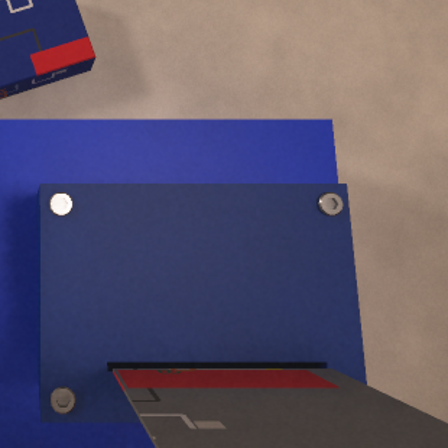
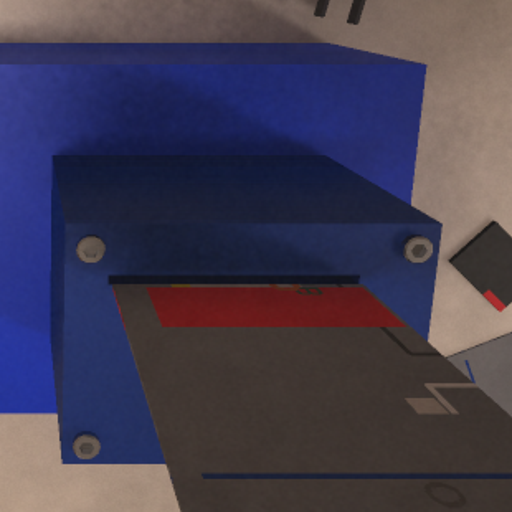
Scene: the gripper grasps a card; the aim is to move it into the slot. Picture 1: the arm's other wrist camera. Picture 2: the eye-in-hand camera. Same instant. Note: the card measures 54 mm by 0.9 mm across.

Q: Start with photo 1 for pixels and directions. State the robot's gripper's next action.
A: It's lined up and straight, so slide it straight in.
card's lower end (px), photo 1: (222, 370)
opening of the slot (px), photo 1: (217, 366)
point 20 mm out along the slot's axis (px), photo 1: (244, 387)
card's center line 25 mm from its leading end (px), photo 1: (259, 397)
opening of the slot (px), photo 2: (233, 279)
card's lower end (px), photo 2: (237, 285)
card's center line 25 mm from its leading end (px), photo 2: (279, 345)
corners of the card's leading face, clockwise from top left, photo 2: (118, 283), (356, 283), (355, 287), (118, 287)
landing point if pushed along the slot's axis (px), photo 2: (232, 279)
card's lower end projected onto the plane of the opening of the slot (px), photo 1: (218, 367)
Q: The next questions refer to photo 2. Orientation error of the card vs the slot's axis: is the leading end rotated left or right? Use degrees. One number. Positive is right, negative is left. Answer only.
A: 0
